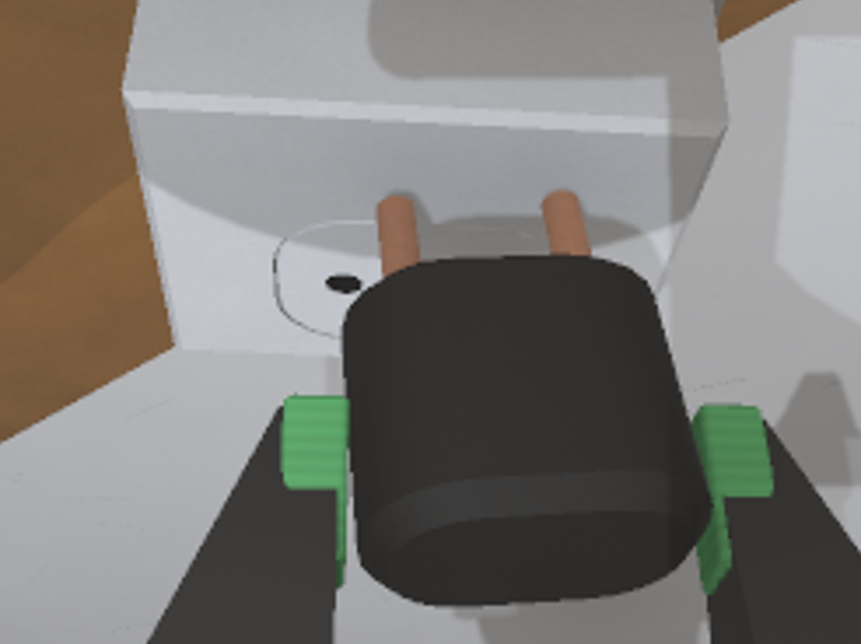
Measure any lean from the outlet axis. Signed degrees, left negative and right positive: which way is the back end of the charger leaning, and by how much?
+7°
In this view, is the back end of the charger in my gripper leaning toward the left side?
No
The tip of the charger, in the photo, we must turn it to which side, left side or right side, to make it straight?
right
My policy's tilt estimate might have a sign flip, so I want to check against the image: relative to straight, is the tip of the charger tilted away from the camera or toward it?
The tip is tilted away from the camera.
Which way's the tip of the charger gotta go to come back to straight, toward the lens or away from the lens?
Toward
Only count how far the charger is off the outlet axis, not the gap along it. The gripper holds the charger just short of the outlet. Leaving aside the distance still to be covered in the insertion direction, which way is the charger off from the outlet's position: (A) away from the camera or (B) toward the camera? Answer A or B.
B
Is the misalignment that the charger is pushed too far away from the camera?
No
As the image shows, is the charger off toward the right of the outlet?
Yes
